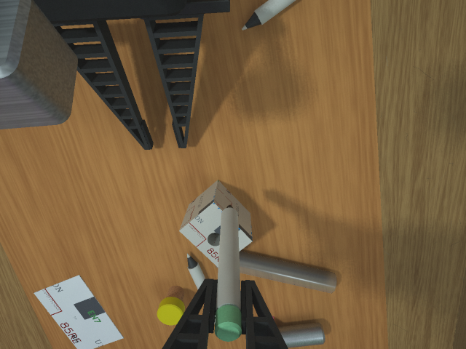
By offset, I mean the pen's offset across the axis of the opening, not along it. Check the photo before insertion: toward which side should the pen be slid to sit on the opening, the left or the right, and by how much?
The left, 7.8 mm
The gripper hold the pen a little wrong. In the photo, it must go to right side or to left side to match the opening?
Left side
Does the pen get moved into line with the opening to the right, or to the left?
left
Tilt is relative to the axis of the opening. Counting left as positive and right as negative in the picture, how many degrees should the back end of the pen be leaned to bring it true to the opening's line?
2°
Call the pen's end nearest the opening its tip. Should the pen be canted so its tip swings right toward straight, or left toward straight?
Right
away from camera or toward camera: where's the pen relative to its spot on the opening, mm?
toward camera, 33.2 mm
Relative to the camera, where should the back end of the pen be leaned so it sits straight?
Toward the camera
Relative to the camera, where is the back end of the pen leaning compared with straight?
Away from the camera
